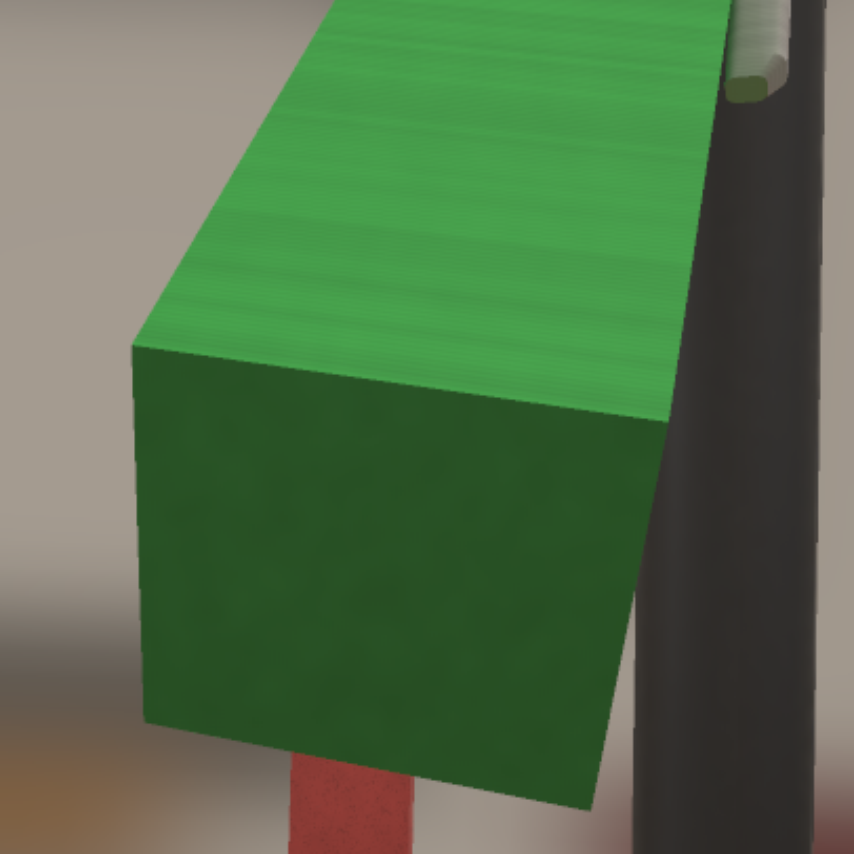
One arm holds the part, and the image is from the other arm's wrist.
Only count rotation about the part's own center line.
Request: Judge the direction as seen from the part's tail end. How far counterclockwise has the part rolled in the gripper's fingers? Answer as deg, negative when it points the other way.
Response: 12
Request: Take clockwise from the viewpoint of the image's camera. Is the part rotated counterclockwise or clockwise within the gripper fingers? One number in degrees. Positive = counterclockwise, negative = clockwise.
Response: -12
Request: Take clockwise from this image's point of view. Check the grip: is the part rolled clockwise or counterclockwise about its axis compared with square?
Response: Clockwise
